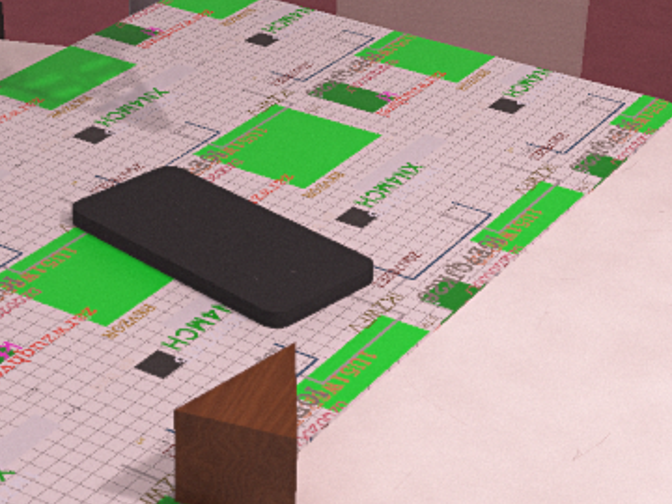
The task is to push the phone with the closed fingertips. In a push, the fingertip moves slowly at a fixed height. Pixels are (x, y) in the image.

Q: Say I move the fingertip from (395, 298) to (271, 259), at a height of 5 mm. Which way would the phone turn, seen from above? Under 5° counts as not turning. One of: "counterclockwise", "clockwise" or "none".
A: none
